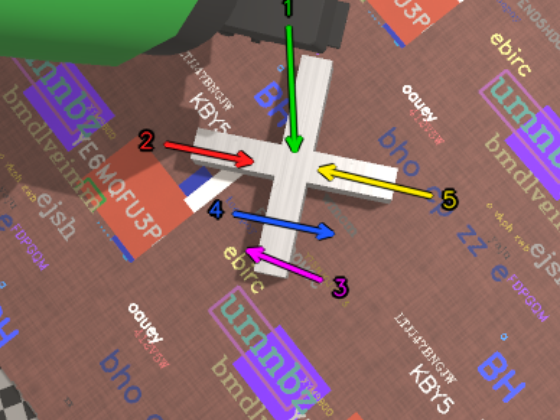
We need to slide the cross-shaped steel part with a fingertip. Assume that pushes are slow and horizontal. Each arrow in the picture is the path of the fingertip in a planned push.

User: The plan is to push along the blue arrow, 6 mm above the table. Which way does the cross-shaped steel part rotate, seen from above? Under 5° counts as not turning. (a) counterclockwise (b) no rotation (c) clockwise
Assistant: a
